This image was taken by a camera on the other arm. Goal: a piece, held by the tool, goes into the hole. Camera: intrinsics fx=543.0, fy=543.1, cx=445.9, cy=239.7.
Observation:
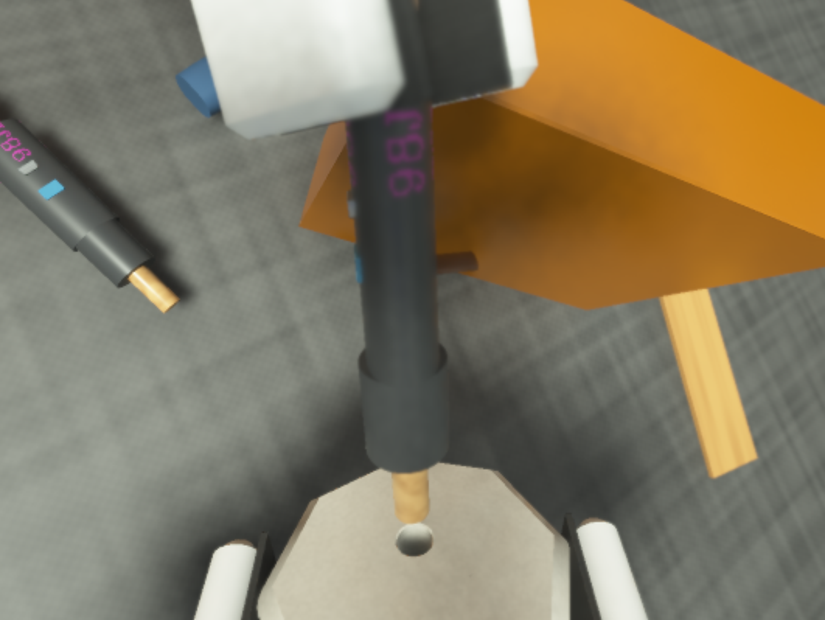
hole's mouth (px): [414, 539]
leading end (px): [412, 510]
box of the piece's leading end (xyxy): [394, 496, 429, 525]
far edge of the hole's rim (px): [413, 524]
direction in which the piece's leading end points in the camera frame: [0.02, 0.93, 0.36]
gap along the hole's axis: 7.5 mm
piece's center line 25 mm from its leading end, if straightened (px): [403, 360]
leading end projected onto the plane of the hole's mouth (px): [414, 548]
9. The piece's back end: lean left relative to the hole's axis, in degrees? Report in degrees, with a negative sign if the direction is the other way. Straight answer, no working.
0.0
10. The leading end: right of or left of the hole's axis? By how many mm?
0.1 mm left
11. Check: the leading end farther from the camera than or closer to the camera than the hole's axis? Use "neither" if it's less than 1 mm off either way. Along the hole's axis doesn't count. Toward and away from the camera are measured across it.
closer
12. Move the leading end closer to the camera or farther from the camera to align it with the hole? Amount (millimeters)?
1.5 mm farther
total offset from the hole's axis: 1.6 mm
